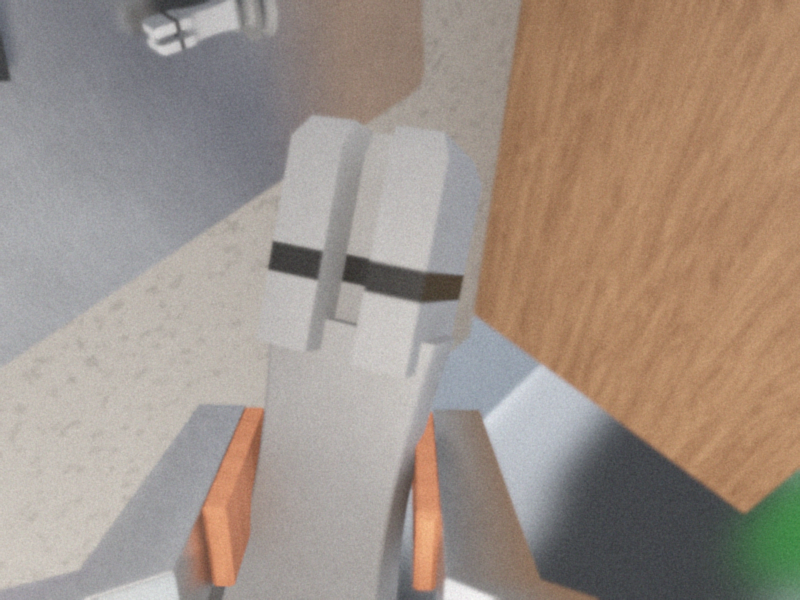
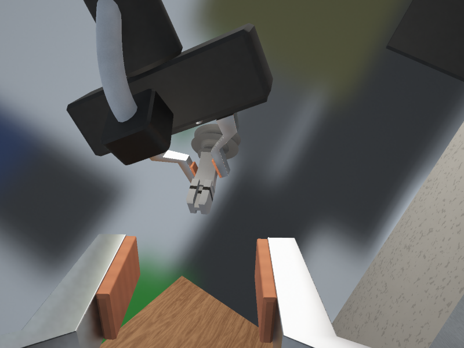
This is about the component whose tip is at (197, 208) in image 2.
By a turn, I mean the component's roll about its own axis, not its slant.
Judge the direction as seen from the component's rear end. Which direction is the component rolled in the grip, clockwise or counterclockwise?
Counterclockwise
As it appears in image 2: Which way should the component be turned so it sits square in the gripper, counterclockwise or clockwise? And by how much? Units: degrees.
Counterclockwise, 18.9°
